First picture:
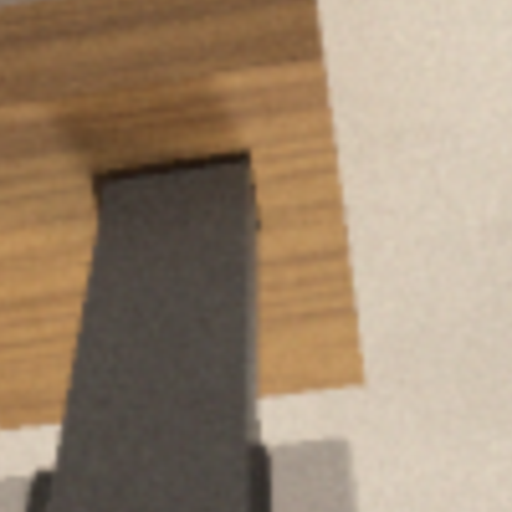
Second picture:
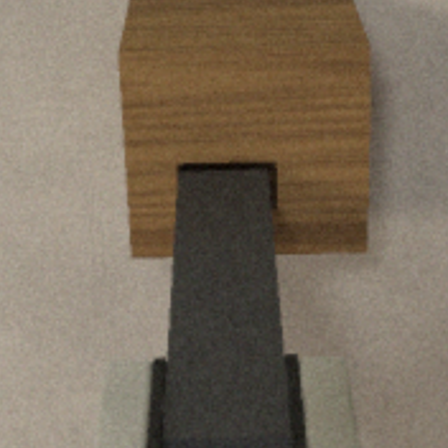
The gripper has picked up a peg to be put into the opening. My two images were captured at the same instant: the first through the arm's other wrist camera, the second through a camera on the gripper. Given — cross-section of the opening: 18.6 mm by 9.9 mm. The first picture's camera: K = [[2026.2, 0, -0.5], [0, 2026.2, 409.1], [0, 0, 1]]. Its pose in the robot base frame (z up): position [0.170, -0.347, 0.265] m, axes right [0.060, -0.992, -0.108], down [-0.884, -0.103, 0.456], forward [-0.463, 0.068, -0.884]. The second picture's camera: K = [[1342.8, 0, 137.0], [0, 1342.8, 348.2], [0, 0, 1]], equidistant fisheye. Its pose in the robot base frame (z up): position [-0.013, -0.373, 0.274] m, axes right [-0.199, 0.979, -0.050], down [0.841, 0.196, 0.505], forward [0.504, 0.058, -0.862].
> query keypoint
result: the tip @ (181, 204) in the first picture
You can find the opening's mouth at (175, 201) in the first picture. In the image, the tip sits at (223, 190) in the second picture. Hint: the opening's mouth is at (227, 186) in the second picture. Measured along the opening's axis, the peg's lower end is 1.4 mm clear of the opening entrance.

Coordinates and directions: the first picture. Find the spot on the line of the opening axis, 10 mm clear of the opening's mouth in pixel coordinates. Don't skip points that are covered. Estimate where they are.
(172, 233)
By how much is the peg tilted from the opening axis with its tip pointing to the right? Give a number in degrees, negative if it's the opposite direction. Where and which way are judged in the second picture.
0
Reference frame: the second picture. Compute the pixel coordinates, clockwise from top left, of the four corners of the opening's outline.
(176, 163), (276, 161), (277, 209), (178, 212)
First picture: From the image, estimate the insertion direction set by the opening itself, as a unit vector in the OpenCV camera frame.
[0.11, -0.46, 0.88]
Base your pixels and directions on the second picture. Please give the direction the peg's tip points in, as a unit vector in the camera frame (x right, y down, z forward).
[0.05, -0.51, 0.86]
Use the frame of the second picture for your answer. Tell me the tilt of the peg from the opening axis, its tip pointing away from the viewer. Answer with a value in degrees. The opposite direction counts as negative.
0
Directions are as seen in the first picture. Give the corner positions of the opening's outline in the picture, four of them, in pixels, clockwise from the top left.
(88, 172), (249, 148), (261, 229), (103, 251)
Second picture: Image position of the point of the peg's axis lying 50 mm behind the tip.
(225, 322)
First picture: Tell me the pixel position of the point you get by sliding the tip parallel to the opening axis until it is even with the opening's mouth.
(181, 199)
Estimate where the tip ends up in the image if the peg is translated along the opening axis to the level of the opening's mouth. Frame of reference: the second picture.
(223, 187)
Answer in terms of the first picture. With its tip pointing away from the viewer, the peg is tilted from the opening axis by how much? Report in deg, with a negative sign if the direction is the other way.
0
